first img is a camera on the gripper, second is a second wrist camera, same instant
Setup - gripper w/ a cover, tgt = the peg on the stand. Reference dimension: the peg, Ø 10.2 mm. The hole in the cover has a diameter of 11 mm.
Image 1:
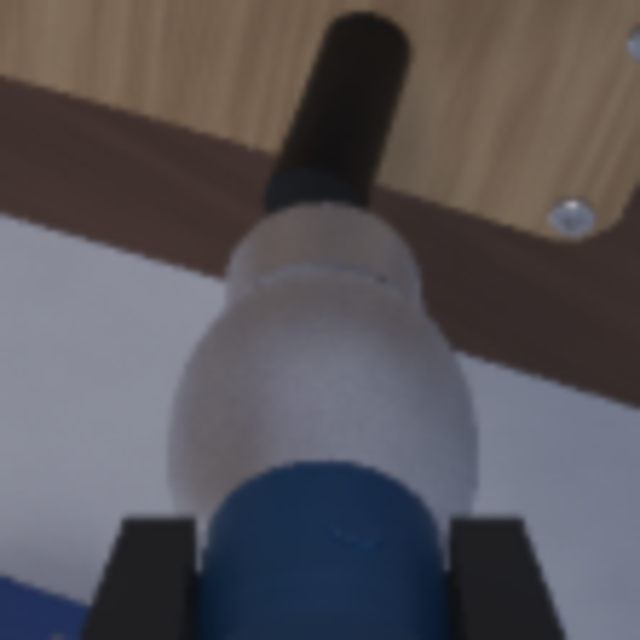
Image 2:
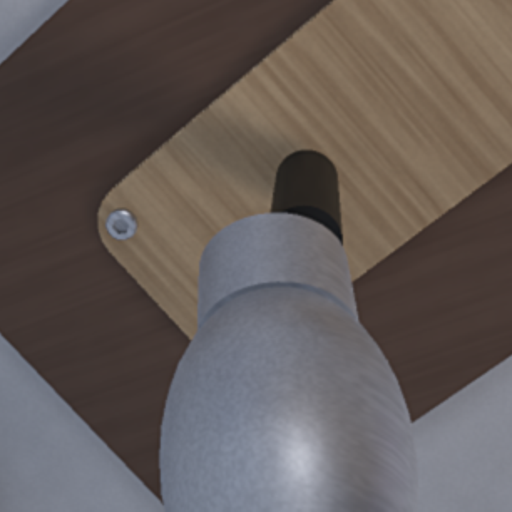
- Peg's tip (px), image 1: [313, 208]
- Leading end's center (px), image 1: [322, 288]
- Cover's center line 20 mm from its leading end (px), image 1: [322, 408]
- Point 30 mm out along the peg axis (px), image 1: [235, 447]
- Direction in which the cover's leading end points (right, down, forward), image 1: [0.00, -0.57, 0.82]
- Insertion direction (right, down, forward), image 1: [0.22, -0.76, 0.61]
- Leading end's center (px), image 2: [273, 268]
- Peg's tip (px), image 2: [304, 241]
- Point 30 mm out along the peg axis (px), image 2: [299, 358]
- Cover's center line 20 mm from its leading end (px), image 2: [283, 404]
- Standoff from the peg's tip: 8 mm
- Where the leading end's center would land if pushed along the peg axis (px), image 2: [276, 244]
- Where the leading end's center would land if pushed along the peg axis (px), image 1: [340, 231]
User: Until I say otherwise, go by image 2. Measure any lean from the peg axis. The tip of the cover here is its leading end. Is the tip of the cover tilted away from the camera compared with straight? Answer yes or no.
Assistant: no
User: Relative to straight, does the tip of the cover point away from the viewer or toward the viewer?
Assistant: toward
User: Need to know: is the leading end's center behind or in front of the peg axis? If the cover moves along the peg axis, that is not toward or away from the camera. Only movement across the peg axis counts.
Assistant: Behind
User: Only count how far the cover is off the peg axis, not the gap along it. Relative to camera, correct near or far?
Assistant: Near
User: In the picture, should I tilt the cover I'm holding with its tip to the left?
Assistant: No
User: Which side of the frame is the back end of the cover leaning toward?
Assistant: Right
